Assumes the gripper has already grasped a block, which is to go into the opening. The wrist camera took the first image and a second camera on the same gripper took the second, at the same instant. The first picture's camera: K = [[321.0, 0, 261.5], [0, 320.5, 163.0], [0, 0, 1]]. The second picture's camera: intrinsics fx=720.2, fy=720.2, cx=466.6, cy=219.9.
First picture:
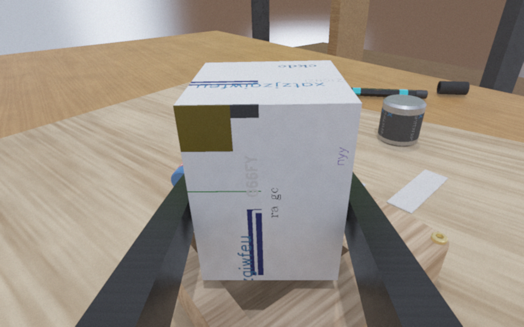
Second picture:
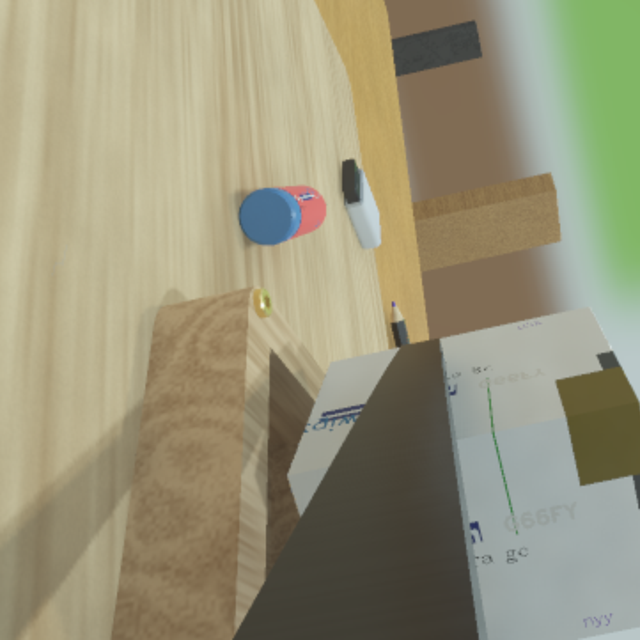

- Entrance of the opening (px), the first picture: [264, 243]
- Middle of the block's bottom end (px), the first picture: [269, 233]
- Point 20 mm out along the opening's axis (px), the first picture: [263, 209]
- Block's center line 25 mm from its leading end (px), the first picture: [268, 188]
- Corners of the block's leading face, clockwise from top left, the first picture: [220, 200], [319, 199], [337, 280], [202, 280]
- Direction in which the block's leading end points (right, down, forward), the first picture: [0.02, 0.87, 0.50]
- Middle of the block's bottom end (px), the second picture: [340, 505]
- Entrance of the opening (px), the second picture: [310, 499]
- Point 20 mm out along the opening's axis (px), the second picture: [391, 482]
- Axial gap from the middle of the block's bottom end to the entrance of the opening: 6.9 mm
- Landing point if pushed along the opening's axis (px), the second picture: [312, 511]
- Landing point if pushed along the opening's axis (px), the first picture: [269, 245]
